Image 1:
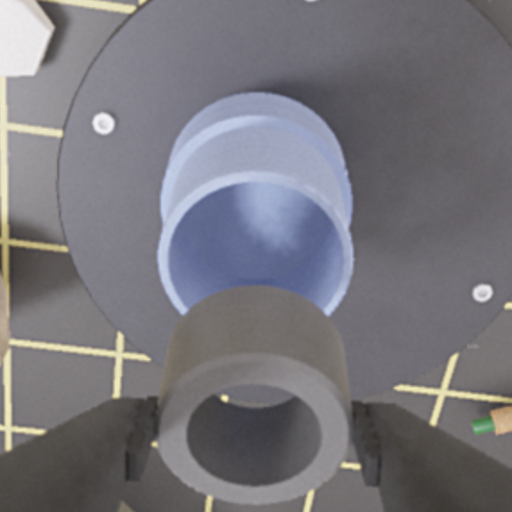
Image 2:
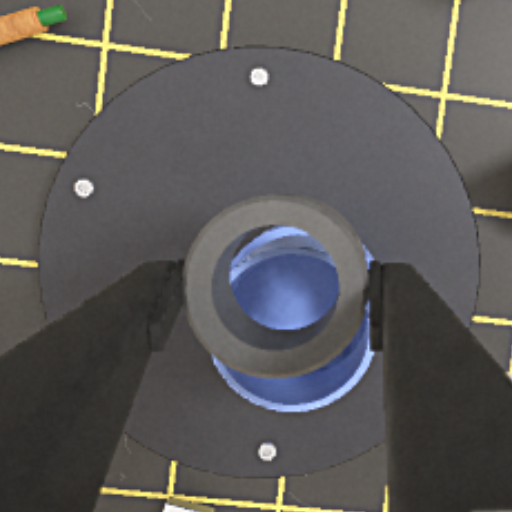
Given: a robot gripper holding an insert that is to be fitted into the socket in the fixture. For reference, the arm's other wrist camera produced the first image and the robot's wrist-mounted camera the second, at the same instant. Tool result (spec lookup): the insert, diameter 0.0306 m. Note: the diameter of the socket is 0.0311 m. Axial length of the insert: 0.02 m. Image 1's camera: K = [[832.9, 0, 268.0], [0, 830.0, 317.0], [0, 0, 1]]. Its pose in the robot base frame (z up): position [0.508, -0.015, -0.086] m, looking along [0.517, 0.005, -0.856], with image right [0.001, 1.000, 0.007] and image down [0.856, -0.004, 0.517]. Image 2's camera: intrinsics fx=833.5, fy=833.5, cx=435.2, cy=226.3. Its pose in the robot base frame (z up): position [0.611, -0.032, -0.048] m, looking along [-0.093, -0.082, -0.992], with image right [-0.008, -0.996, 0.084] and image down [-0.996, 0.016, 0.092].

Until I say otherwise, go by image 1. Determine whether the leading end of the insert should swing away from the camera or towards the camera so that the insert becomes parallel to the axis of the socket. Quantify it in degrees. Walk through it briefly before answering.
If it were straight, the insert would be seen about 34° from end-on
It's seen about 36° from end-on
Its back end leans 36 - 34 = 2° away from the camera, so its leading end points towards the camera
Final answer: away, 2°
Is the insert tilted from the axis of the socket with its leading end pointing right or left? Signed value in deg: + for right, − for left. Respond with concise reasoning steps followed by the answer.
Leading end at [255, 360]
10 mm back along its center line: [254, 397]
If it were straight, that would be at [255, 395]
The difference has a component of 0.4 px left
At about 6.18 px/mm, that's 0.4 / 6.18 = 0.1 mm
Its back end leans asin(0.1 / 10) = 1° that way, so its leading end points right
Final answer: 1
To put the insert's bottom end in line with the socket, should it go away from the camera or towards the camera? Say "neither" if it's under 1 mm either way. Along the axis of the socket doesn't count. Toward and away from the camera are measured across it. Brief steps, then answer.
Image 1: leading end at [255, 360], socket at [255, 264]
Image 2: leading end at [286, 274], socket at [292, 330]
Let g be the gap along the axis, d the offset away from image 1's camera, and s the offset to the right in image 1
s ≈ 0.2 mm
In image 1 it looks 16.7 mm out along the axis: 0.46 g + 0.89 d = 16.7
In image 2 it looks -9.1 mm out along the axis: 0.23 g - 0.9 d + 0.36 s = -9.1
Solving: g = 11.1 mm, d = 13.0 mm
Final answer: towards
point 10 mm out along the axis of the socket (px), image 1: [255, 292]
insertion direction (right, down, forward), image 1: [-0.01, -0.52, 0.86]
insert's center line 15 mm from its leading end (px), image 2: [278, 284]
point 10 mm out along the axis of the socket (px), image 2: [288, 341]
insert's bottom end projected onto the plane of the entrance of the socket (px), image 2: [291, 266]
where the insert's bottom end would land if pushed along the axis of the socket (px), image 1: [256, 326]
